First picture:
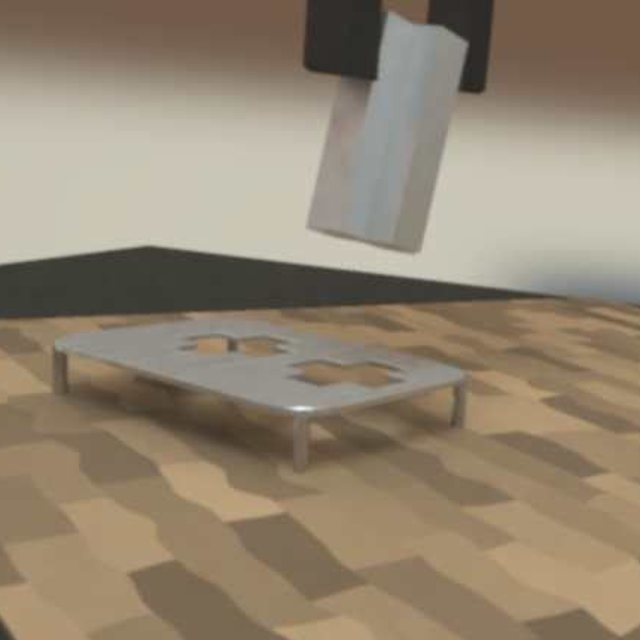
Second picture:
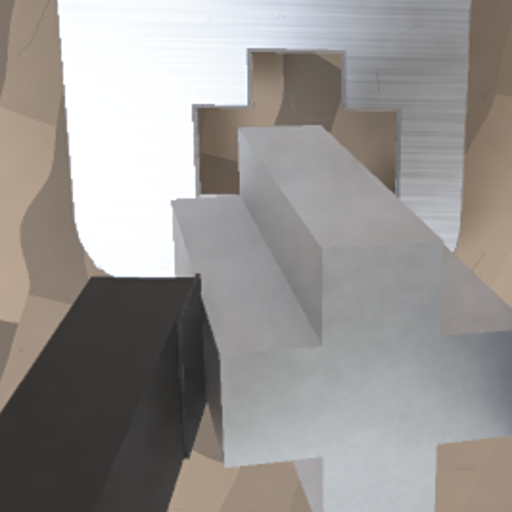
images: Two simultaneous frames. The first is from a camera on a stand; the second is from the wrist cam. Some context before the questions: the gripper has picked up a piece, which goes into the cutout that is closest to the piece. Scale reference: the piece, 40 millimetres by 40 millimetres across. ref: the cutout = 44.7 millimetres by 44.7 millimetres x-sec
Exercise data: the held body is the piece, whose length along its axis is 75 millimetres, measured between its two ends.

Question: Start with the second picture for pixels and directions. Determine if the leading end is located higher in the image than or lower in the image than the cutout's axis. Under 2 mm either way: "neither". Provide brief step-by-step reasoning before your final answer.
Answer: Leading end at (281,233), cutout at (297,154)
Gap along the axis ≈ 47.5 mm
Pushed straight in, it lands at (298,175)
Its miss has a component of 20.6 px toward the bottom of the picture
Scale that way ≈ 4.37 px/mm
Offset = 20.6 / 4.37 = 4.7 mm
Final answer: Lower
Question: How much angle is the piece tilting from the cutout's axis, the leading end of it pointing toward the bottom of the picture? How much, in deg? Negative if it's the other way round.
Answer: -1
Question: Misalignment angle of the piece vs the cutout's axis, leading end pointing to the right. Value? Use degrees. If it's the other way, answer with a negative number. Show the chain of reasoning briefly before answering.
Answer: Leading end at (281,233)
50 mm back along its center line: (339,327)
If it were straight, that would be at (253,329)
The difference has a component of 84.8 px to the right
At about 6.89 px/mm, that's 84.8 / 6.89 = 12.3 mm
Its tail end leans asin(12.3 / 50) = 14° that way, so its leading end points to the left
Final answer: -14
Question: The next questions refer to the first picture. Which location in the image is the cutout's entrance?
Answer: (346,371)
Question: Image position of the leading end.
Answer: (362,240)
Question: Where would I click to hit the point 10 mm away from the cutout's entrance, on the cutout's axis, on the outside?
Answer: (347,343)
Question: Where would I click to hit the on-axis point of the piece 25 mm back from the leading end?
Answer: (378,170)
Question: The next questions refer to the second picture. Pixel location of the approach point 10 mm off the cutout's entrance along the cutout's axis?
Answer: (294,164)
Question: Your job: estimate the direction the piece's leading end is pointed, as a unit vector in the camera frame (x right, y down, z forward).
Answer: [-0.27, -0.34, 0.90]
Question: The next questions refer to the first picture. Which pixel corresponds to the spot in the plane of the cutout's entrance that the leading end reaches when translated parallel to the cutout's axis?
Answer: (356,373)
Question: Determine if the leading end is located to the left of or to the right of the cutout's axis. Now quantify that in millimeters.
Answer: Right, 3.6 mm
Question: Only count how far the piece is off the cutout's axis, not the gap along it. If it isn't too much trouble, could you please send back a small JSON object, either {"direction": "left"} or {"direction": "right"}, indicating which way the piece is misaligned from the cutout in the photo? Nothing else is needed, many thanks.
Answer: {"direction": "right"}
